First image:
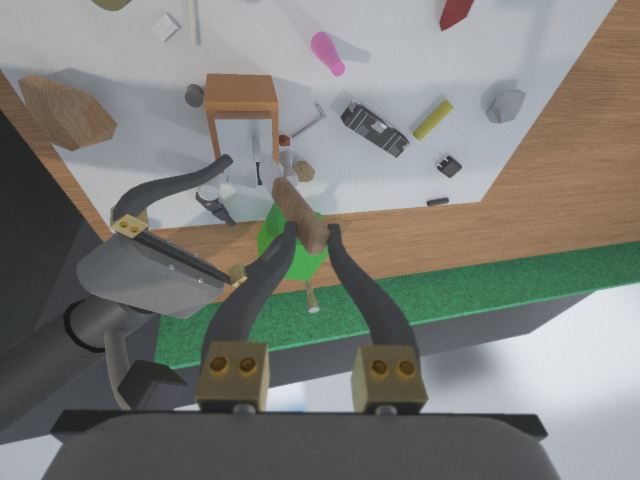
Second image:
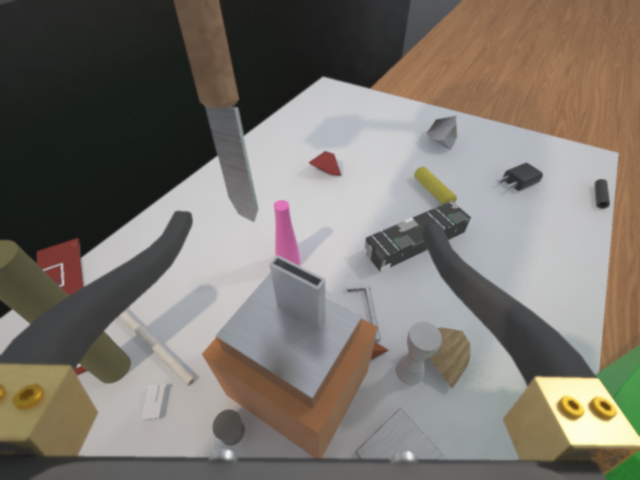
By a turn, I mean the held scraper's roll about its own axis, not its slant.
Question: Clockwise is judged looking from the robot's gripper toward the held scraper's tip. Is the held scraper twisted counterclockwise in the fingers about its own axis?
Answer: no

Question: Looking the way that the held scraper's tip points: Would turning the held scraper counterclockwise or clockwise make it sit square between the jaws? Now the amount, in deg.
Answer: counterclockwise, 11°

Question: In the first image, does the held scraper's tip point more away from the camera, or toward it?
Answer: away
